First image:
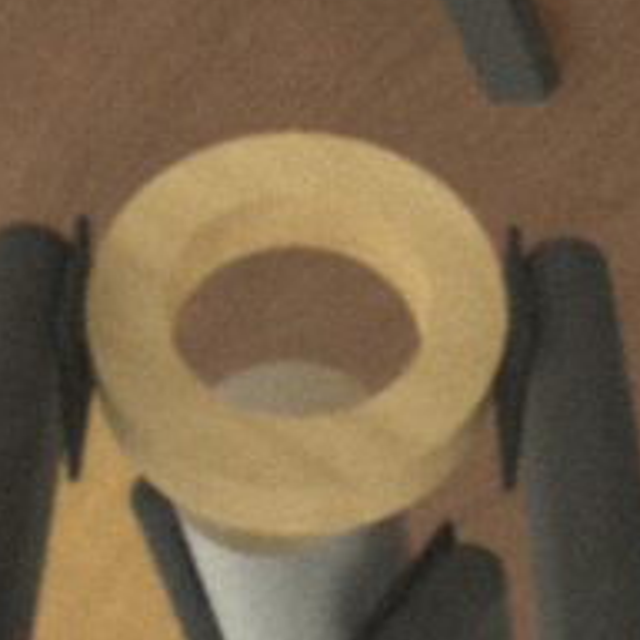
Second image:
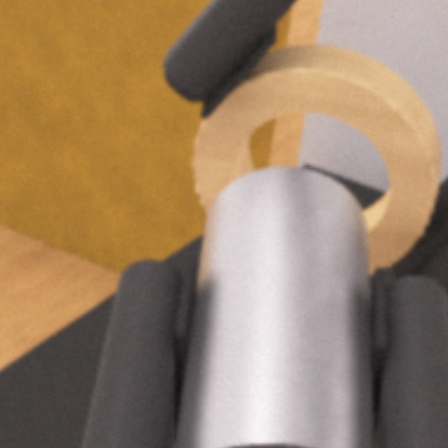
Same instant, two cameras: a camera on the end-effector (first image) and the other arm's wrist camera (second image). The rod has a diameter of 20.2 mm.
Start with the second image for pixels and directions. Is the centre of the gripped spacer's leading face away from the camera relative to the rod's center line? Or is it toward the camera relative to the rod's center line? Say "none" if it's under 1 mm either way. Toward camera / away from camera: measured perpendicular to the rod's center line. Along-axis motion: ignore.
Away
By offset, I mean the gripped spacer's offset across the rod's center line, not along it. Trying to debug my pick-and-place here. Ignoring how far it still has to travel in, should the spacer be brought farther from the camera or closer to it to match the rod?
Closer
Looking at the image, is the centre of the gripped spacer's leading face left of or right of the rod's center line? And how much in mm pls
Right, 3.0 mm
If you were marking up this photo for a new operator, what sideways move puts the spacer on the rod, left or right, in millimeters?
Left, 3.0 mm
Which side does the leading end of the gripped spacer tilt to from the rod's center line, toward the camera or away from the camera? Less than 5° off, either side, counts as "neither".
neither
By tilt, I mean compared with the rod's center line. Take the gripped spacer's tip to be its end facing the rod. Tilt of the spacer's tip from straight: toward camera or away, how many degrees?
Toward, 2°
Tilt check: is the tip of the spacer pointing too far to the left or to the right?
left
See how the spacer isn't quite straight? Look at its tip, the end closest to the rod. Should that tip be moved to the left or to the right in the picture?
Right
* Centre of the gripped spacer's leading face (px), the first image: [296, 351]
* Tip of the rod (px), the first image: [279, 455]
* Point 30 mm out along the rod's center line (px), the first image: [220, 246]
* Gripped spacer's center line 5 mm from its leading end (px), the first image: [297, 319]
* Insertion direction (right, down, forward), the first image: [0.10, 0.64, 0.77]
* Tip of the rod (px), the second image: [286, 234]
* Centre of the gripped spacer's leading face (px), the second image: [312, 182]
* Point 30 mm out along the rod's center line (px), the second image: [293, 111]
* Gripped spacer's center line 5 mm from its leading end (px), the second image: [319, 163]
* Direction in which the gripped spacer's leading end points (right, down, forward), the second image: [-0.15, 0.54, -0.83]
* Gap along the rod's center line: 15.6 mm
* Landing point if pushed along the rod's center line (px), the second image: [310, 251]
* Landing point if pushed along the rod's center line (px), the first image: [322, 453]
